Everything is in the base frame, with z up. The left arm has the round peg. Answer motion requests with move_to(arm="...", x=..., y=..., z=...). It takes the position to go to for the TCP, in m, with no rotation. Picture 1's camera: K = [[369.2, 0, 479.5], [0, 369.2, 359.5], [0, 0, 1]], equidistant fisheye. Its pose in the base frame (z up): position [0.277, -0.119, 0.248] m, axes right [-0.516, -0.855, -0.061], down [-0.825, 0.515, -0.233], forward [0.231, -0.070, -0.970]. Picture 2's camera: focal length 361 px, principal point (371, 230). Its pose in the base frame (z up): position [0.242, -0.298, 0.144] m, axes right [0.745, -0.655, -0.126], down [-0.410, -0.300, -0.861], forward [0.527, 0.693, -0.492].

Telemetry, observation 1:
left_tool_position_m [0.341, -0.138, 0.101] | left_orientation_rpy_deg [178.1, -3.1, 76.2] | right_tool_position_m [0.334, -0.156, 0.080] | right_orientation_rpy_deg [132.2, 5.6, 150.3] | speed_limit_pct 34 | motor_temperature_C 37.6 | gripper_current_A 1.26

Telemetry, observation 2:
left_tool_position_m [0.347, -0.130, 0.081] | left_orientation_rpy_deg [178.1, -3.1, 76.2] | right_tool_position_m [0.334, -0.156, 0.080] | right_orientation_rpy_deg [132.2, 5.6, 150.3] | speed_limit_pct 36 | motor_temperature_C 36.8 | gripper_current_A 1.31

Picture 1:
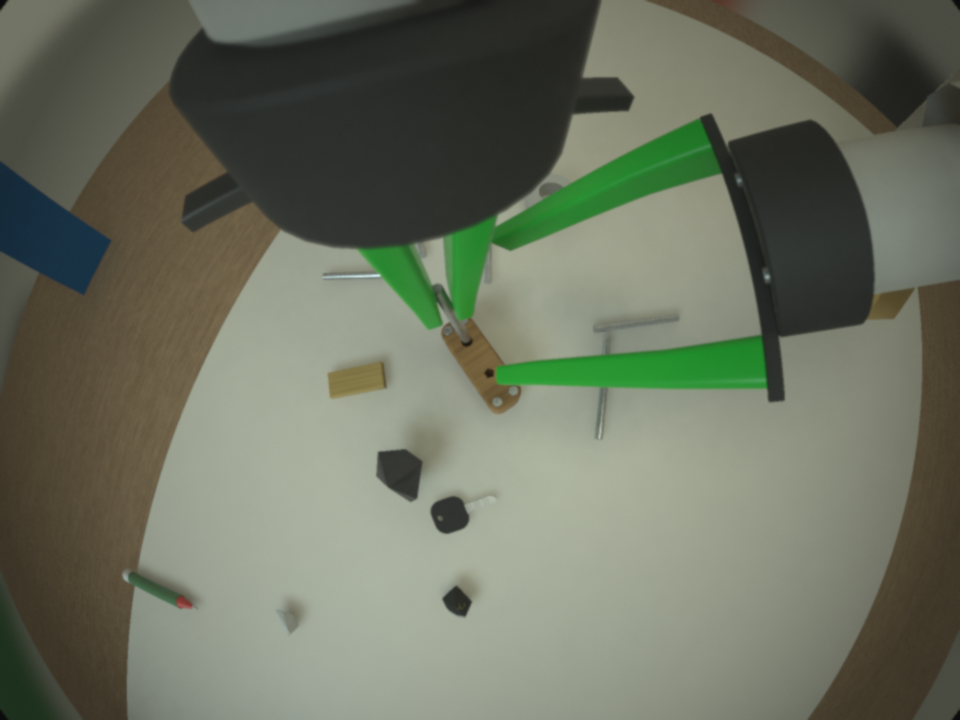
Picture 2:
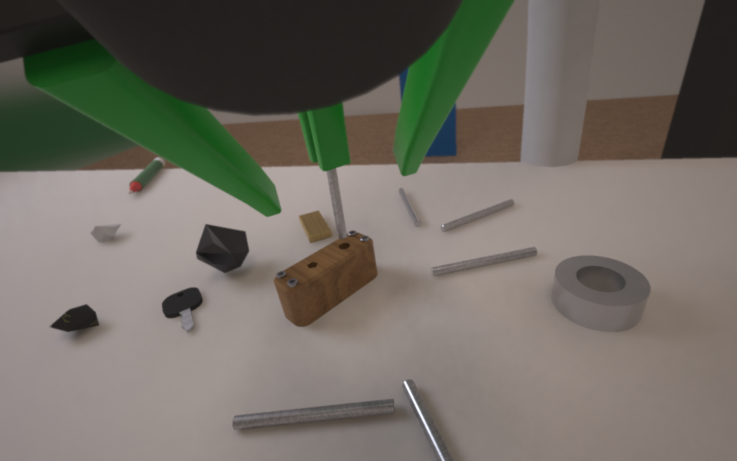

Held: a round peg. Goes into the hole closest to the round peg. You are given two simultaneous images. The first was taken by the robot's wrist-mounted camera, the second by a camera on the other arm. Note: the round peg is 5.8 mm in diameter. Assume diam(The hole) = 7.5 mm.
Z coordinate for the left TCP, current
0.081
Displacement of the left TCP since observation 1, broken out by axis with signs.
[0.006, 0.008, -0.020]
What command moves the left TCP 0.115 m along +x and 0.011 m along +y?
move_to(arm="left", x=0.462, y=-0.119, z=0.081)
